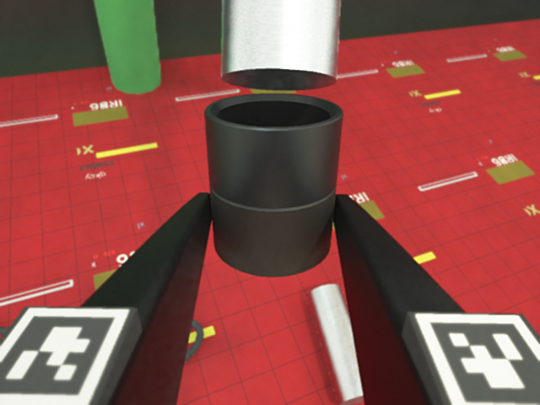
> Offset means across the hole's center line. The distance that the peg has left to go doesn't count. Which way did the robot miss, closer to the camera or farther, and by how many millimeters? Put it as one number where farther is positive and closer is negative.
-3 mm

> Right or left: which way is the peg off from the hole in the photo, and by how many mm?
Right, 1 mm

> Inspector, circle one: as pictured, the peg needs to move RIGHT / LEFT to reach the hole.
Left

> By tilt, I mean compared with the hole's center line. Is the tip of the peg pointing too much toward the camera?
Yes

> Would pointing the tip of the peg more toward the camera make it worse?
Yes

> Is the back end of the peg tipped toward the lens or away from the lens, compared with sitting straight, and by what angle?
Away from the lens, 21°
